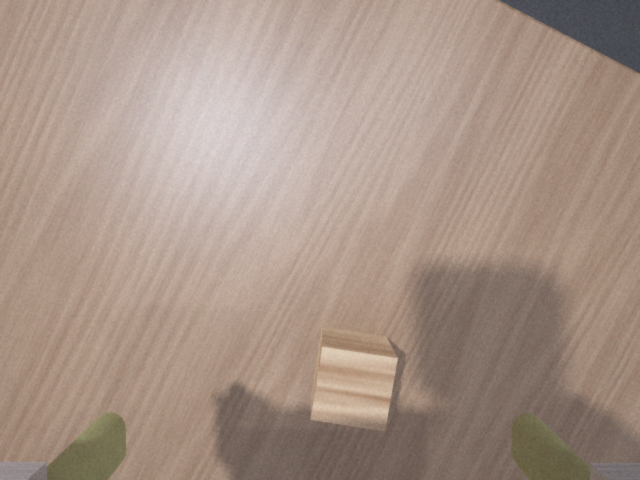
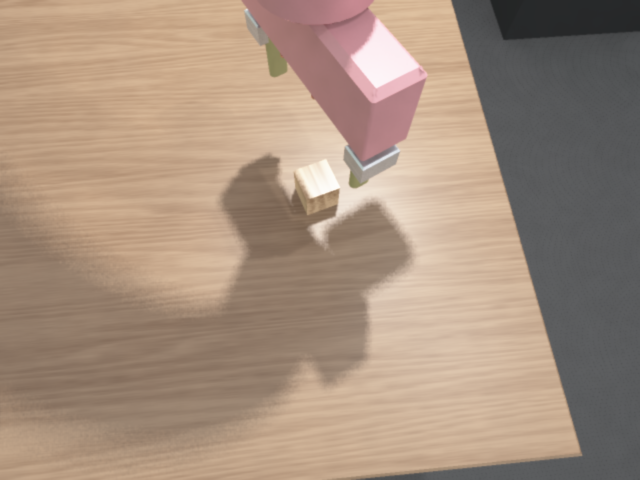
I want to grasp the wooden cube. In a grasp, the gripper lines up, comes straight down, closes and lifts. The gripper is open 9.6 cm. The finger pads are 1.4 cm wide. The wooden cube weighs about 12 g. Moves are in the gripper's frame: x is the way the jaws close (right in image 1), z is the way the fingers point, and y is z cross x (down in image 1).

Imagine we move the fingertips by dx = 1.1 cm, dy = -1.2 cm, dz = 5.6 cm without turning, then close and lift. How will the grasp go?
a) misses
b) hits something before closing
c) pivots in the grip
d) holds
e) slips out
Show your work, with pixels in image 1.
Open fingertips: (221, 328) and (476, 329)
Their height above the table: 1.8 cm
Way in: clear.
The fingers overlap it by 0.9 cm from their tips.
They meet a corner or a slope.
That's too steep for friction to hold.
Answer: e
